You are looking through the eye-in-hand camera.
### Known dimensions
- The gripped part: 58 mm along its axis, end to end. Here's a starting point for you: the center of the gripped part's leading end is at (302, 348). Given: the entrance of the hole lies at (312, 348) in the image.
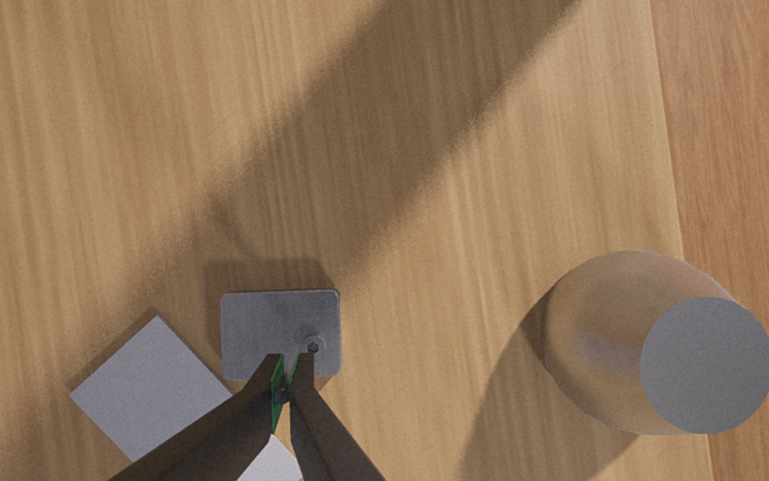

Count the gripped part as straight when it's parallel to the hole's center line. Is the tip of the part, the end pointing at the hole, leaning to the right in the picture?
No
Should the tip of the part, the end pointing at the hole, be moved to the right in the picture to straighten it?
Yes
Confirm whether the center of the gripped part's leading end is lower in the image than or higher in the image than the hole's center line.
higher
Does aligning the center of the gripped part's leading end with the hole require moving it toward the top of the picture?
no
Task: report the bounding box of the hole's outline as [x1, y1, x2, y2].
[306, 341, 318, 354]
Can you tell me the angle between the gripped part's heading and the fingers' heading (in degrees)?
6°
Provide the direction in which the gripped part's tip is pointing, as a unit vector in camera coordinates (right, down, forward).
[-0.09, -0.01, 1.00]
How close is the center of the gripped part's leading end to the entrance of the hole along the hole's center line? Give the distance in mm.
Hard to tell when looking along the axis: about 0 to 12 mm. A look from the side would settle it.
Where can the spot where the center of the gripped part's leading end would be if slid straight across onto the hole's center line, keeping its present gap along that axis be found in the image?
(310, 351)
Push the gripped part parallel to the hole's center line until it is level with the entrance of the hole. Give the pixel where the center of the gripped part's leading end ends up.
(304, 345)
